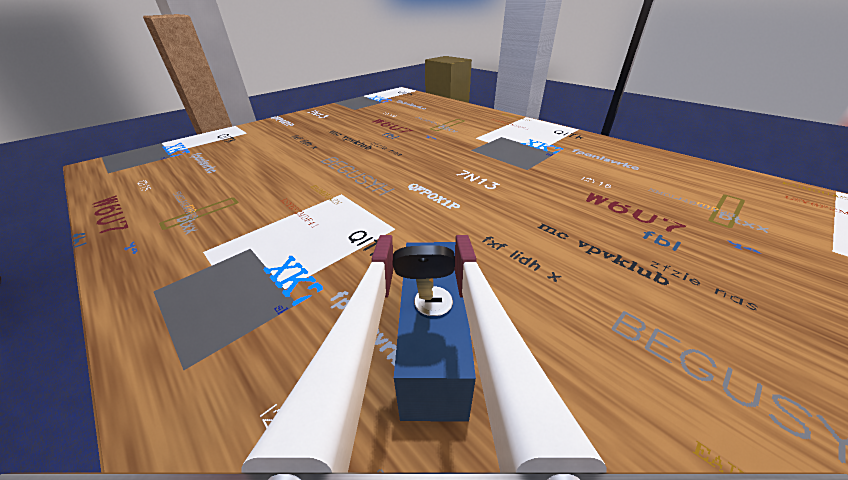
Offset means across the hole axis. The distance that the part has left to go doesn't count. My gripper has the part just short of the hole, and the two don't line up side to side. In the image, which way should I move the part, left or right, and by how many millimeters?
Right, 3.1 mm

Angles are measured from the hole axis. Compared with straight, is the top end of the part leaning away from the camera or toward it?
Toward

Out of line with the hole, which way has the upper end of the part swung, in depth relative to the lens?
Toward the lens
